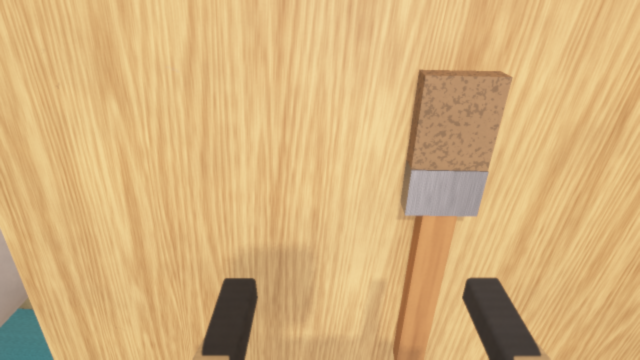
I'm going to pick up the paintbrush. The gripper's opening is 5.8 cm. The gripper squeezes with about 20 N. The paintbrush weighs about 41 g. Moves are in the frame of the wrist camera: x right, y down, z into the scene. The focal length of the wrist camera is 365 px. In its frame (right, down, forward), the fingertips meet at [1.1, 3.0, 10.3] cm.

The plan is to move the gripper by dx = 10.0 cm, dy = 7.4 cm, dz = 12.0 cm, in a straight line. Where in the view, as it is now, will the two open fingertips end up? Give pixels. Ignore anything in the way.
[453, 351] and [548, 351]

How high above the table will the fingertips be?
2.3 cm

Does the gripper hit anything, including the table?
No

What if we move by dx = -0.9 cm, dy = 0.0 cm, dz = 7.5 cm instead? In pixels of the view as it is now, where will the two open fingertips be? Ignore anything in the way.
[264, 242] and [384, 242]

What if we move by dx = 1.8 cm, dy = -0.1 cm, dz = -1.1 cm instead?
[321, 296] and [553, 296]

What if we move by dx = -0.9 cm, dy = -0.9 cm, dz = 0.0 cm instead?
[225, 254] and [431, 254]

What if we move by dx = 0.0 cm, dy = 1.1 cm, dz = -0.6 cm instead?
[253, 336] and [472, 336]
